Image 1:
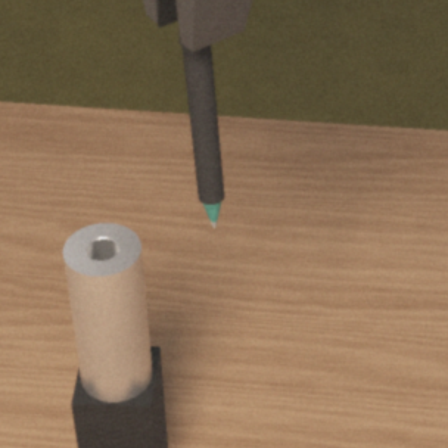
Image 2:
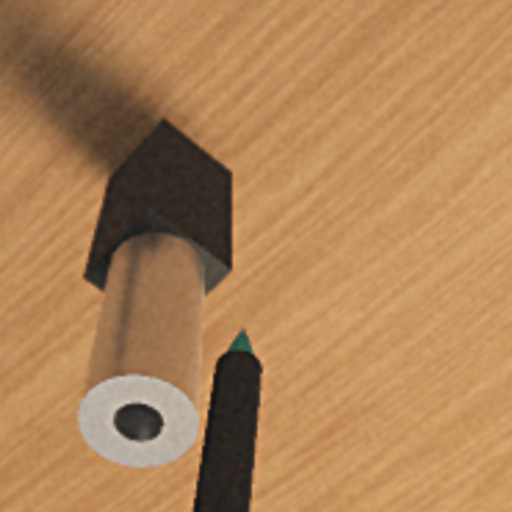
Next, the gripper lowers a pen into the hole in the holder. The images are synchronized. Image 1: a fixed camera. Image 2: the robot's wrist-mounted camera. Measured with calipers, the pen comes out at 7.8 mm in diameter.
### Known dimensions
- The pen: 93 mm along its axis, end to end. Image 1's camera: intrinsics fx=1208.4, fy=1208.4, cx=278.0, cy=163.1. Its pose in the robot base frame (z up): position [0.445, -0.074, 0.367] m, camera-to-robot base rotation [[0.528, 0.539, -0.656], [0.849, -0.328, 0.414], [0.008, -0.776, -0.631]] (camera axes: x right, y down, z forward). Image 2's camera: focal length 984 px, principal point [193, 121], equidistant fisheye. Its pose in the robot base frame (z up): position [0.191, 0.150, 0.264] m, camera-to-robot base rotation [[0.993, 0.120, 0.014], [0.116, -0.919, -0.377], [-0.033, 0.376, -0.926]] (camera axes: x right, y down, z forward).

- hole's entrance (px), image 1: [102, 249]
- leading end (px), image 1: [214, 227]
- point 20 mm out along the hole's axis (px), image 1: [96, 199]
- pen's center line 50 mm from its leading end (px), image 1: [200, 87]
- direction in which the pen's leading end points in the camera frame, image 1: [0.05, 0.81, 0.59]
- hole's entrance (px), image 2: [138, 423]
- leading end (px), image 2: [243, 329]
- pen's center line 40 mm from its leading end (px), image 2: [224, 487]
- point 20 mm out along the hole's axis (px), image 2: [129, 492]
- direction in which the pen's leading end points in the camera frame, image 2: [0.11, -0.38, 0.92]
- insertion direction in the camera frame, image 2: [0.03, -0.38, 0.93]
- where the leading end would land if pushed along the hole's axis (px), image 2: [242, 306]
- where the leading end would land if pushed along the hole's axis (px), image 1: [215, 245]
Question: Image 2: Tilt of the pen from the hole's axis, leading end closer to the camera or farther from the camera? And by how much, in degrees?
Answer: closer, 1 deg
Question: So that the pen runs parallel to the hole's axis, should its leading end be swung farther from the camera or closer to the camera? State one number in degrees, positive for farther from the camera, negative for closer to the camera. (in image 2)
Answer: 1
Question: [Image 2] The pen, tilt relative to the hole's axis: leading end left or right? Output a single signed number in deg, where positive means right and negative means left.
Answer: 4
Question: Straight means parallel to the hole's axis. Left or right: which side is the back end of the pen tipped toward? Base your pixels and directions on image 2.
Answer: Left
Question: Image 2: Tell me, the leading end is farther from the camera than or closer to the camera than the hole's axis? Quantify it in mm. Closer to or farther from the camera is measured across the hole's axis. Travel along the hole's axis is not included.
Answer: closer, 29.0 mm
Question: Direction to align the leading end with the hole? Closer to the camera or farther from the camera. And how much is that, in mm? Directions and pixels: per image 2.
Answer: farther, 29.0 mm
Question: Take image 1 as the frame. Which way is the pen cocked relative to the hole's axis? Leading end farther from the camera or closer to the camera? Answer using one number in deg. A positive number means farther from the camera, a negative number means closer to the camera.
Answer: -3
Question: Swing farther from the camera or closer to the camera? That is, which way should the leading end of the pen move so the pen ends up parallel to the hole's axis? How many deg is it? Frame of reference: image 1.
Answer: farther, 3 deg
